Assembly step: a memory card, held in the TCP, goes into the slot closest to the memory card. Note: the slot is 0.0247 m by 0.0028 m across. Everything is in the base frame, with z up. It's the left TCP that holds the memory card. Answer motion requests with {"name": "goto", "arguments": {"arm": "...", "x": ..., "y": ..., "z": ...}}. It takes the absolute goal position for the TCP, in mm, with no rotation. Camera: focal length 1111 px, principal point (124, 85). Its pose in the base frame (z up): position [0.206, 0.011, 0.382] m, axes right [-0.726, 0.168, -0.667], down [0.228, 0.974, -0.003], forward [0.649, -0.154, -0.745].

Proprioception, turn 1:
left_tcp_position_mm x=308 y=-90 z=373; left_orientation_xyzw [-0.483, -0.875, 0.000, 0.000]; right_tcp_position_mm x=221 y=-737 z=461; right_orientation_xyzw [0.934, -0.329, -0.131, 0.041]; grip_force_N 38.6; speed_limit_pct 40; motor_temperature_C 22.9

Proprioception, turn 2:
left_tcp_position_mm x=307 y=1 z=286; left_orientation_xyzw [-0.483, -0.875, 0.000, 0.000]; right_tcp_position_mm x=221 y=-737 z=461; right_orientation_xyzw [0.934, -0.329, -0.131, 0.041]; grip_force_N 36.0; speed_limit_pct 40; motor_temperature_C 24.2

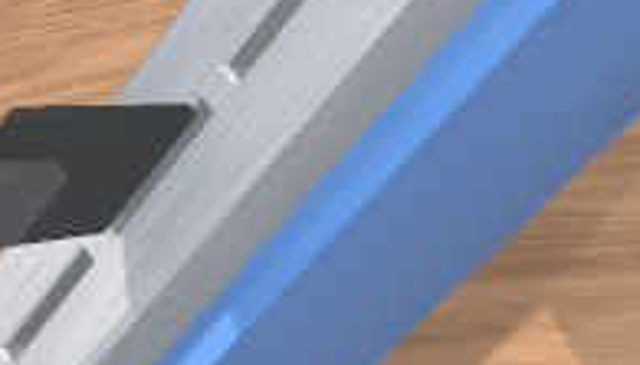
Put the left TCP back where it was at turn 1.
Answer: {"name": "goto", "arguments": {"arm": "left", "x": 308, "y": -90, "z": 373}}

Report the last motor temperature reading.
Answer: 24.2 C

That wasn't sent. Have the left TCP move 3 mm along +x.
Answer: {"name": "goto", "arguments": {"arm": "left", "x": 310, "y": 1, "z": 286}}

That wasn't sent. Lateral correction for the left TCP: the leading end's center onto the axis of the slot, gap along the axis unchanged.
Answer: {"name": "goto", "arguments": {"arm": "left", "x": 307, "y": 1, "z": 286}}
